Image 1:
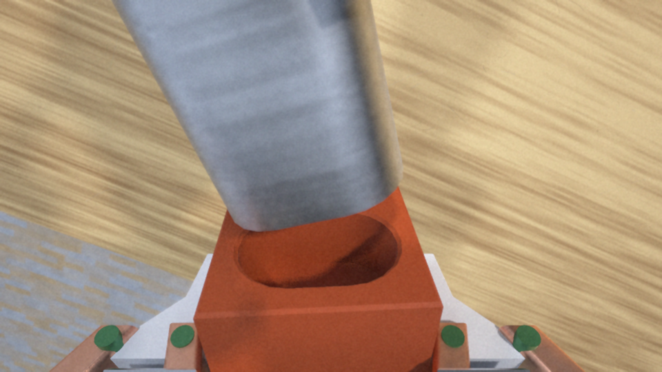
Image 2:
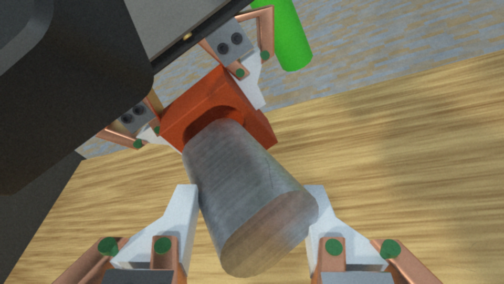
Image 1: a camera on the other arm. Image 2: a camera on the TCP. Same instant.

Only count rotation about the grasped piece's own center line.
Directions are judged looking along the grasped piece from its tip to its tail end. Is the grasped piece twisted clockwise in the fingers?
Yes
